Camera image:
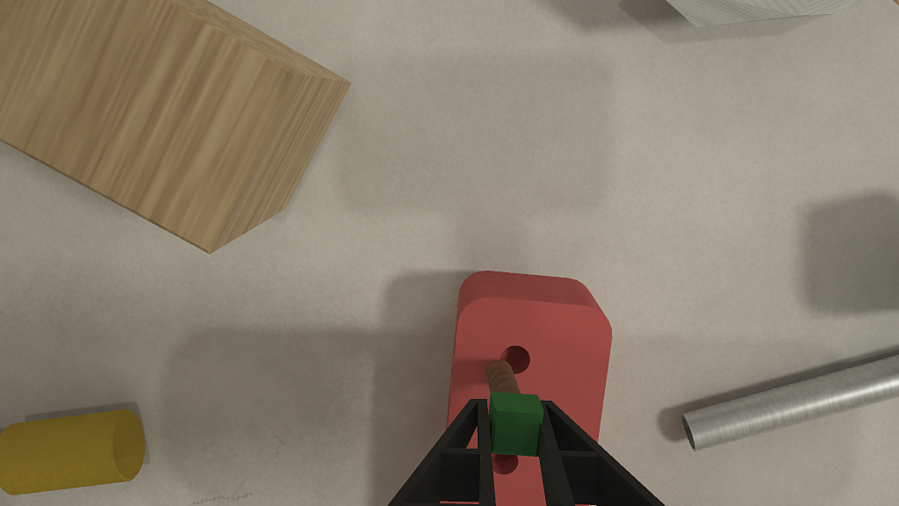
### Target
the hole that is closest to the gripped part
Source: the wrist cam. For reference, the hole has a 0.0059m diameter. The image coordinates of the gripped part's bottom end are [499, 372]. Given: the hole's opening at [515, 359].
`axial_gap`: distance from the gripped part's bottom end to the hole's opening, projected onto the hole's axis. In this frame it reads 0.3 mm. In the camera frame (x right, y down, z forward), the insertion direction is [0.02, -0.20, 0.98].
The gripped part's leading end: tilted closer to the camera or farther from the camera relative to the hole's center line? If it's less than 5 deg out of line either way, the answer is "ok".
ok

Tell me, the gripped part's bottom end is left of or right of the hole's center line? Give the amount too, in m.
left, 0.0034 m

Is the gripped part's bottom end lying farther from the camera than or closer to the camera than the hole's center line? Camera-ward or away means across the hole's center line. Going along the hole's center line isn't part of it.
farther

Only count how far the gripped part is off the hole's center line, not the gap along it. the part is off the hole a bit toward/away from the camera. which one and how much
away, 2.0 mm

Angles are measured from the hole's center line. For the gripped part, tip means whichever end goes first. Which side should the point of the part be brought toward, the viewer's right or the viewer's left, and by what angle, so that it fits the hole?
The viewer's right, 3.1°

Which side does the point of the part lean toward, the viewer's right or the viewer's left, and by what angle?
The viewer's left, 3.1°

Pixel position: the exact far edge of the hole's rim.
[517, 373]

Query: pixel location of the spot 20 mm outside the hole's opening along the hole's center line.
[522, 399]

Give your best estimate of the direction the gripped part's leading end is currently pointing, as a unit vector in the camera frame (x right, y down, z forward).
[-0.03, -0.17, 0.98]

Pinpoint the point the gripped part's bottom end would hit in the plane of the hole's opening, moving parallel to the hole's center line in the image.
[499, 371]

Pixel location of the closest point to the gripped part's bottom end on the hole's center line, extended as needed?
[515, 360]
